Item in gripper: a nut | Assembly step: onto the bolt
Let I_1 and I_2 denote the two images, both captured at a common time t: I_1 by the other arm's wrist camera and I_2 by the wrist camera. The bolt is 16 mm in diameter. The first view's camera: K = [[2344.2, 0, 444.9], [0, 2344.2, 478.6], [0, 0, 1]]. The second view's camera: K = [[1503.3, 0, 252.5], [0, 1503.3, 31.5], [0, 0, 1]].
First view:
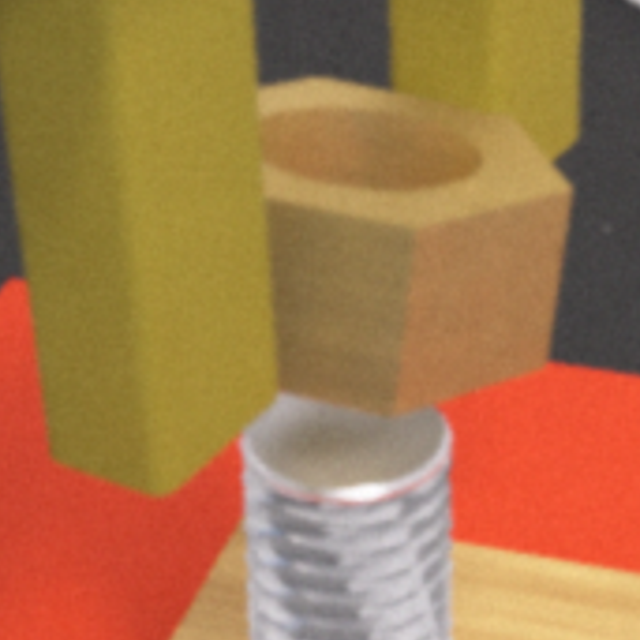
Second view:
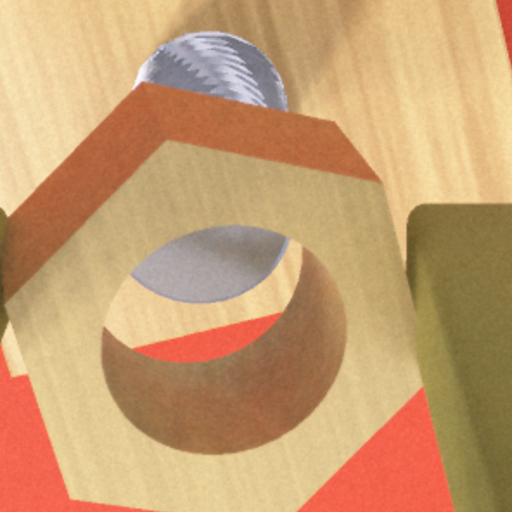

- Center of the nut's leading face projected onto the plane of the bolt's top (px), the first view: (346, 432)
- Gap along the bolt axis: 9.0 mm
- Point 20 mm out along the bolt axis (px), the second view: (188, 323)
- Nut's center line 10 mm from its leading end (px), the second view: (216, 318)
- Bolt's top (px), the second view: (198, 217)
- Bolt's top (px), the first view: (346, 431)
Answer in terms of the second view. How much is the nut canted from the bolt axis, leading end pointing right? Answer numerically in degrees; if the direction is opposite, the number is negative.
-11
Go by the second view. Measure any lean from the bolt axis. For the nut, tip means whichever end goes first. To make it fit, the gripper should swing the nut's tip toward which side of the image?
Right
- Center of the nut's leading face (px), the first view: (344, 328)
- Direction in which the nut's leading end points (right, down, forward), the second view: [-0.19, -0.25, 0.95]
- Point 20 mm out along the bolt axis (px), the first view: (340, 192)
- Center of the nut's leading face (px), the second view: (194, 261)
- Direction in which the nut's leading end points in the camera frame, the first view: [-0.12, 0.88, 0.45]
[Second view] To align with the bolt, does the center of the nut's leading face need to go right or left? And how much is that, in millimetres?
0.0 mm
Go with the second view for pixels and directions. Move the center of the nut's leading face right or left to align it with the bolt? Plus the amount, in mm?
0.0 mm
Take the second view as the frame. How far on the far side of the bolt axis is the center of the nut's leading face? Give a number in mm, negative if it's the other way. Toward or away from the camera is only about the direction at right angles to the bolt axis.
0.1
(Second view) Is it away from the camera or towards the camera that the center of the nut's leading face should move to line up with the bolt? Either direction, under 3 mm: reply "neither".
neither
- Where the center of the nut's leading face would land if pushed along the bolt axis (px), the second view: (198, 218)
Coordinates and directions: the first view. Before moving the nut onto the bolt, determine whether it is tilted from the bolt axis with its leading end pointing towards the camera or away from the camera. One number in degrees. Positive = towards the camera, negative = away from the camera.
9
